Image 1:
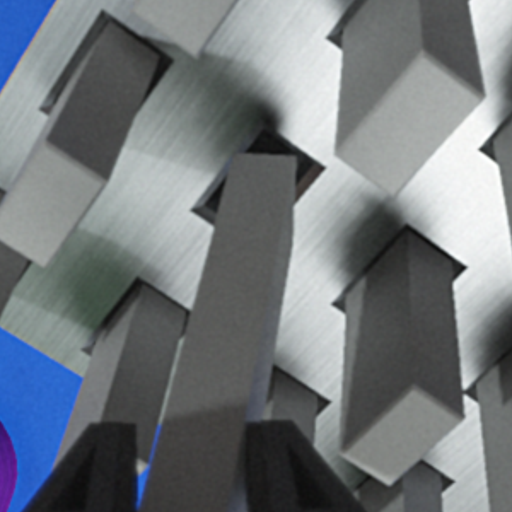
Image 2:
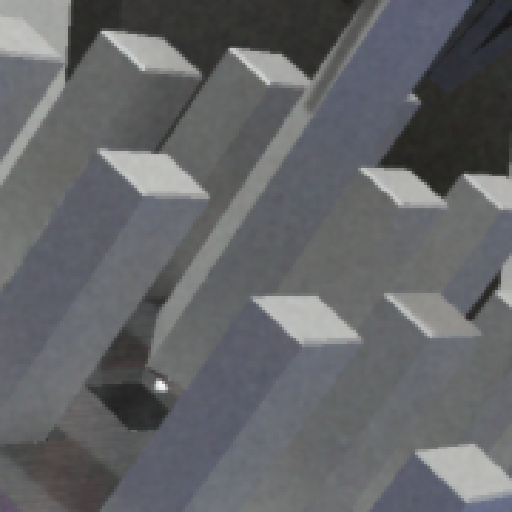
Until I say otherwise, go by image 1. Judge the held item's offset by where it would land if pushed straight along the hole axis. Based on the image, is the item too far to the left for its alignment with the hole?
No
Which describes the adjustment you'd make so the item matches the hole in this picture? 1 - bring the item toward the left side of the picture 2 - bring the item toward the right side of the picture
1
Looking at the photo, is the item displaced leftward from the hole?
No
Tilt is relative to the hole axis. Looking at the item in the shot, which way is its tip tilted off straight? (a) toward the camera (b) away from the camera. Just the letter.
a
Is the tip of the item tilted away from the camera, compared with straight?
No
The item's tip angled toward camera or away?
toward
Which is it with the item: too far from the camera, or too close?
Too close to the camera, 3.0 mm.
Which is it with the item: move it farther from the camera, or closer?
Move it farther from the camera, 3.0 mm.
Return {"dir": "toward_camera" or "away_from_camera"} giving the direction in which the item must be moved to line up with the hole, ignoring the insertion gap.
{"dir": "away_from_camera"}
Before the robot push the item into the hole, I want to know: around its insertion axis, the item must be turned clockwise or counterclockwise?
Clockwise
